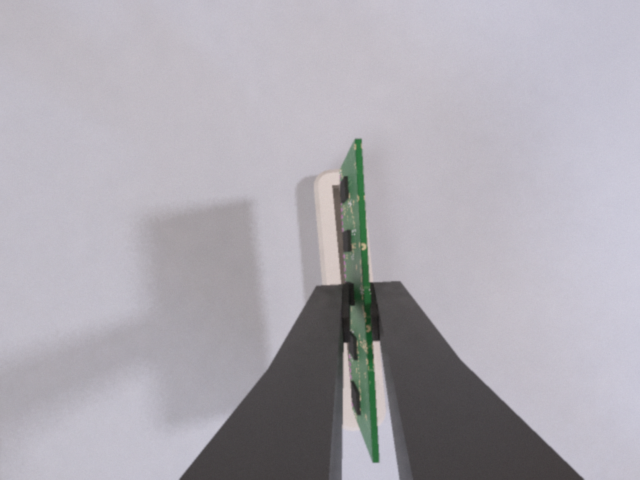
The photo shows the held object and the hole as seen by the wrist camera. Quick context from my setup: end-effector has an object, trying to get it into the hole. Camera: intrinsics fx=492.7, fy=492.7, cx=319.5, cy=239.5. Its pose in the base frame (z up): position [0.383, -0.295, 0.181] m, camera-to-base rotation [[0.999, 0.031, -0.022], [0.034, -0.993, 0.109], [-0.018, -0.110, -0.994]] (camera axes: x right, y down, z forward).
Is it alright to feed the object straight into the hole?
Not yet. Swing the object's back end 4.0° left and 4.1° up in the image, pivoting on its leading end. Then slide it straight in.
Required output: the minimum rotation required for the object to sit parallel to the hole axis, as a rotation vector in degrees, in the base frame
[-4, -4, 0]
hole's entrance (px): [345, 288]
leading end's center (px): [347, 288]
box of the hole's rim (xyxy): [332, 185, 359, 396]
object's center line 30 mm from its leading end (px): [361, 295]
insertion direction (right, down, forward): [0.02, 0.11, 0.99]
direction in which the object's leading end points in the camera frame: [-0.05, 0.04, 1.00]
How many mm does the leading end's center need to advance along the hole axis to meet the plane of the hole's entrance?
Can't tell exactly when looking along the axis: about 13 to 31 mm. A look from the side would settle it.
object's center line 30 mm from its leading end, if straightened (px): [352, 286]
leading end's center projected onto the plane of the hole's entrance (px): [345, 289]
